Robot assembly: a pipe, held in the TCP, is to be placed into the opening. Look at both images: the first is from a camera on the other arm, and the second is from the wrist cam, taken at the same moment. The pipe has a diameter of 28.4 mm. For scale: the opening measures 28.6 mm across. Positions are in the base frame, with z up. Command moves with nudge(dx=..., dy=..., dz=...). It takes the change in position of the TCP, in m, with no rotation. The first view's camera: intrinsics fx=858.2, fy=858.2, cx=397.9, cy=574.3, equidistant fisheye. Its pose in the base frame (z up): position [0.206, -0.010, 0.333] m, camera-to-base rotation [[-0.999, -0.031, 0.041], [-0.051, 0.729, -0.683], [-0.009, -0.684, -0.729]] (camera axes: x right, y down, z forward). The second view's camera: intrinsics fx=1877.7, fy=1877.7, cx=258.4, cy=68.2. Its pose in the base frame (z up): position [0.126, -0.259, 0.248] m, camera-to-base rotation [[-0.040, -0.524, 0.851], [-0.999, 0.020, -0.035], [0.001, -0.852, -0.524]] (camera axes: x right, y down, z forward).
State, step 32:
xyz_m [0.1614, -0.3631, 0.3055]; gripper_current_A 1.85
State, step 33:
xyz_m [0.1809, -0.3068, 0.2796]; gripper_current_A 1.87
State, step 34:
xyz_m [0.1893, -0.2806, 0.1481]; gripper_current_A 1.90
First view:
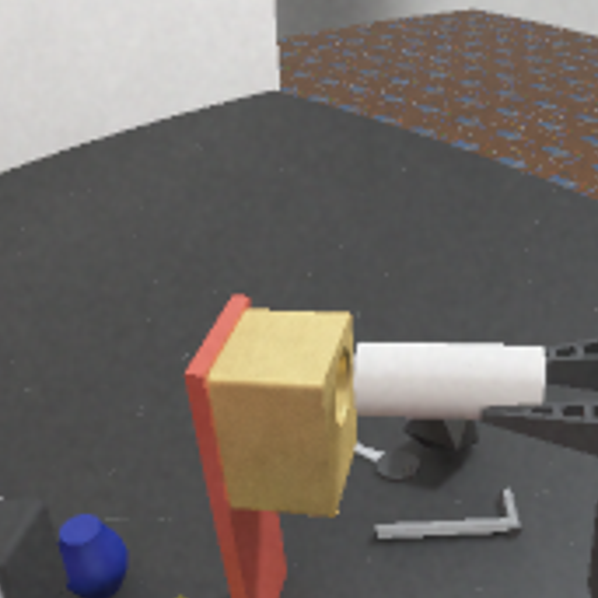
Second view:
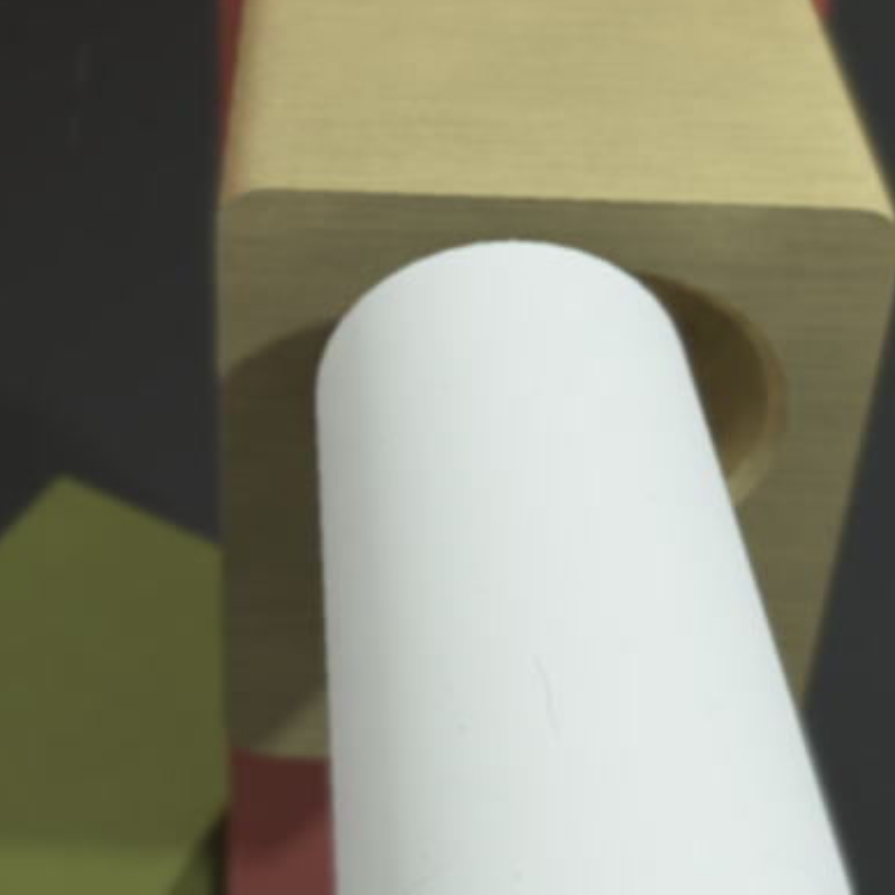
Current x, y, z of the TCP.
[0.1893, -0.2806, 0.1481]

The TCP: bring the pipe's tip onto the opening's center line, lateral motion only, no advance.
nudge(dx=-0.0009, dy=-0.0092, dz=-0.0101)

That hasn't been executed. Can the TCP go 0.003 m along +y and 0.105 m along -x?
nudge(dx=-0.1050, dy=0.0030, dz=0.0000)
